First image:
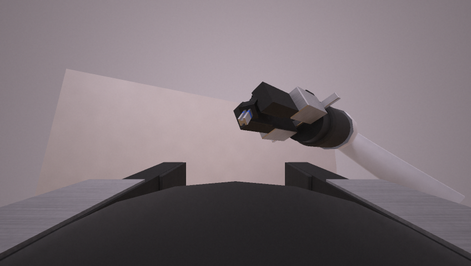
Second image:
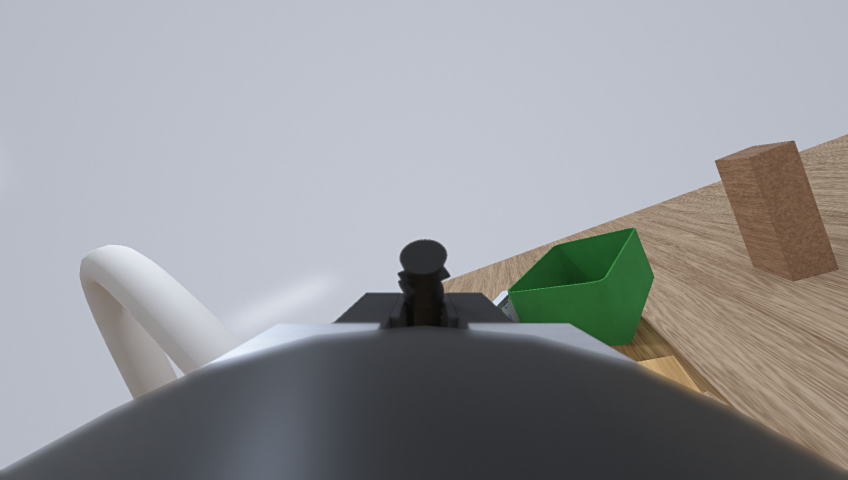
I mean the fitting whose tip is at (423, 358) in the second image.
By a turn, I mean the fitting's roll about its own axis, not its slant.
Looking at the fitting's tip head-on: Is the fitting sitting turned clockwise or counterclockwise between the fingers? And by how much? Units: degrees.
Clockwise, 29°
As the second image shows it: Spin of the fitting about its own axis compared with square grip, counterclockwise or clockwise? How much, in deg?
Counterclockwise, 29°
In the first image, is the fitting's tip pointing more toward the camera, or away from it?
Toward
